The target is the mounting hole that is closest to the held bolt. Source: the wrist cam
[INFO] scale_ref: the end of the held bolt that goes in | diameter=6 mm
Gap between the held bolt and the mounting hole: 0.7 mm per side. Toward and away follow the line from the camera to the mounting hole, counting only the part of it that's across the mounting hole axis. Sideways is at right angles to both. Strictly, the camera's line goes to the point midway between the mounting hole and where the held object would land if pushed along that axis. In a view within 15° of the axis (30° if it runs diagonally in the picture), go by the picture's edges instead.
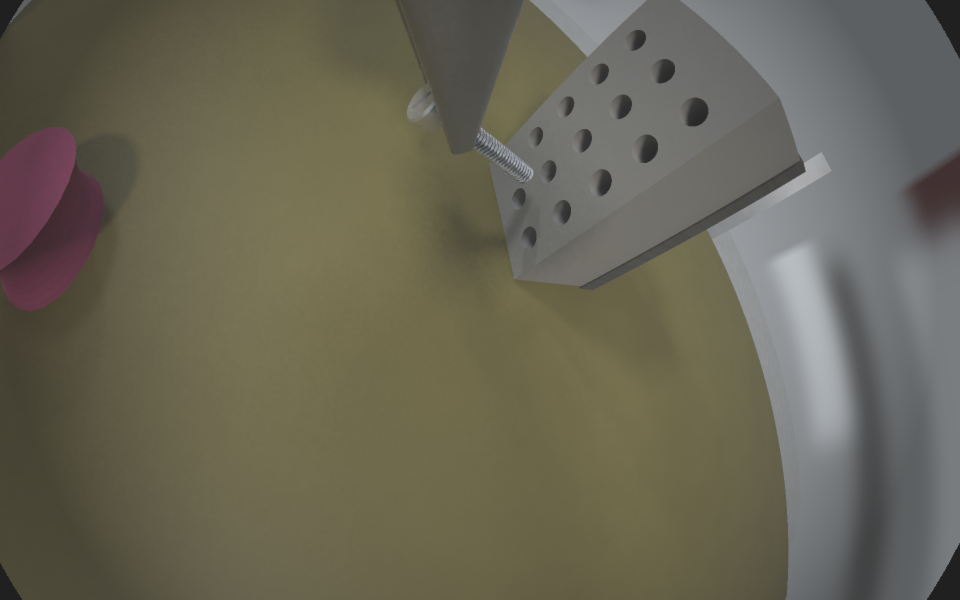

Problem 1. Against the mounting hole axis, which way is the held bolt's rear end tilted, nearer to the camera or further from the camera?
Nearer
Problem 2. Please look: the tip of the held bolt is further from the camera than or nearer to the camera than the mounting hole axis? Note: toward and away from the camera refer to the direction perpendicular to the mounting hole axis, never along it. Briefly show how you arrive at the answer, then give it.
Leading end at [525, 175], mounting hole at [547, 171]
Gap along the axis ≈ 6.1 mm
Pushed straight in, it lands at [540, 180]
Its miss has a component of 3.7 px further from the camera
Scale that way ≈ 2.04 px/mm
Offset = 3.7 / 2.04 = 1.8 mm
Answer: Further
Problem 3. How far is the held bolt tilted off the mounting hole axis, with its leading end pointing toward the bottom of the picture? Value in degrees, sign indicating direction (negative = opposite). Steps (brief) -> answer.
Leading end at [525, 175]
30 mm back along its center line: [456, 123]
If it were straight, that would be at [434, 149]
The difference has a component of 30.4 px toward the top of the picture
At about 3.91 px/mm, that's 30.4 / 3.91 = 7.8 mm
Its rear end leans asin(7.8 / 30) = 15° that way, so its leading end points toward the bottom of the picture
Answer: 15
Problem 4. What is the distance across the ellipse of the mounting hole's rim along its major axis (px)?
24
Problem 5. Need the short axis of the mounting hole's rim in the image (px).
15
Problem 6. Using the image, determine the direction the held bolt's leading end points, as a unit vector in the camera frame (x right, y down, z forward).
[0.65, 0.17, 0.74]
